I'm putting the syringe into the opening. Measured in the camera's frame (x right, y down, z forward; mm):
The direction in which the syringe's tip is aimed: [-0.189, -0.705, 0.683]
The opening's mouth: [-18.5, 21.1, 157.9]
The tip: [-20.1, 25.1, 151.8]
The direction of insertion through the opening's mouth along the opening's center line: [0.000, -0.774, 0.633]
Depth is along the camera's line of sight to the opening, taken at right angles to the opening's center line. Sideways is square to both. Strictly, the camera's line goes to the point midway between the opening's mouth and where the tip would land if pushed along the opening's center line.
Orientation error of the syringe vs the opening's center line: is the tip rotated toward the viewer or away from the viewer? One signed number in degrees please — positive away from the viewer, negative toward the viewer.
6
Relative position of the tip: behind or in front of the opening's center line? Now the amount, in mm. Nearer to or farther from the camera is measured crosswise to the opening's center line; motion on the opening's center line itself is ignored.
1.9 mm in front
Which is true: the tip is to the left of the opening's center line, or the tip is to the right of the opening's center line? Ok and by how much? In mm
1.9 mm left
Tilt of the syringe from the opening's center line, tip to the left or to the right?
Left
